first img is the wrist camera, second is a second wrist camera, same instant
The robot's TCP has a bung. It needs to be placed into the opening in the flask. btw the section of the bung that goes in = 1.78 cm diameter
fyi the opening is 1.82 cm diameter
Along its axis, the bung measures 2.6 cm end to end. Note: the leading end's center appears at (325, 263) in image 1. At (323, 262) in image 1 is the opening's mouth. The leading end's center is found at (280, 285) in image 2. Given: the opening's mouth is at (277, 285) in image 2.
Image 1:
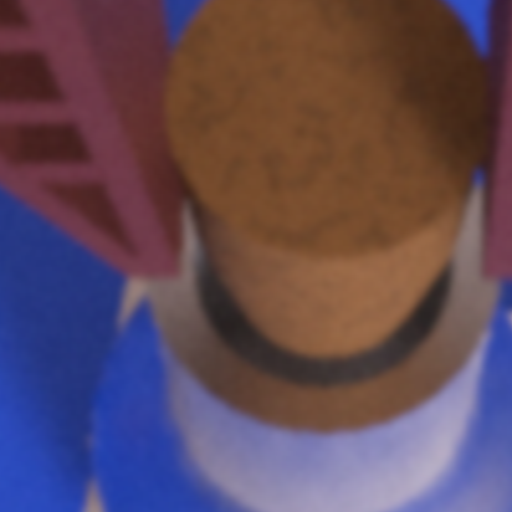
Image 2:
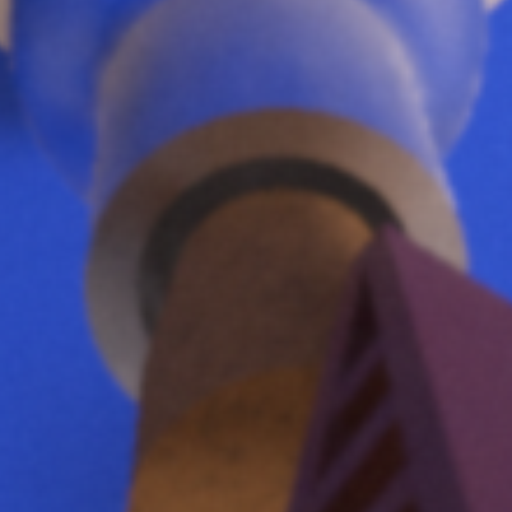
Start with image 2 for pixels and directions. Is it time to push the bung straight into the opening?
Yes. It's lined up and straight, so push it straight in.
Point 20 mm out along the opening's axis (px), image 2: (296, 457)
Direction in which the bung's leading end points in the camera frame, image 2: [-0.08, -0.31, 0.95]
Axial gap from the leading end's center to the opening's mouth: 0.2 mm
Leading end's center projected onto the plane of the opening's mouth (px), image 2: (280, 283)
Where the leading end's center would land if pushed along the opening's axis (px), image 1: (325, 263)
